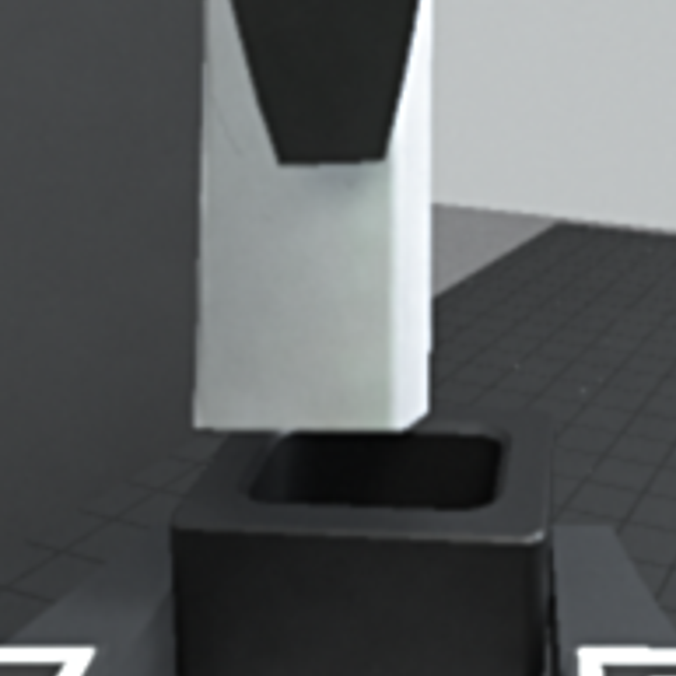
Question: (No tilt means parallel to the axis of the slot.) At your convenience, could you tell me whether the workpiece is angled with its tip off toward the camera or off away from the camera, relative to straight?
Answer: Toward
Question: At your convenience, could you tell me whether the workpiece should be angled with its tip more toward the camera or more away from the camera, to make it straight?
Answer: Away
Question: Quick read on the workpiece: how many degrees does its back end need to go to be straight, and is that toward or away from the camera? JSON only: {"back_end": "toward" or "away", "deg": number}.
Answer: {"back_end": "toward", "deg": 17}
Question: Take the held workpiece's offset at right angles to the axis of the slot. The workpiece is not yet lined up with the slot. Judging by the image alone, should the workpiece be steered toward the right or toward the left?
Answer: Toward the right
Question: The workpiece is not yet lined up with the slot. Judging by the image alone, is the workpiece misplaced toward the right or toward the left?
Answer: Toward the left
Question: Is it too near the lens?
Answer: No
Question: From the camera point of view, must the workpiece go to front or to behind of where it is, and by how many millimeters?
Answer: To front, 1 mm
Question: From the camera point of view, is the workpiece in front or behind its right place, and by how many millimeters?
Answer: Behind, 1 mm
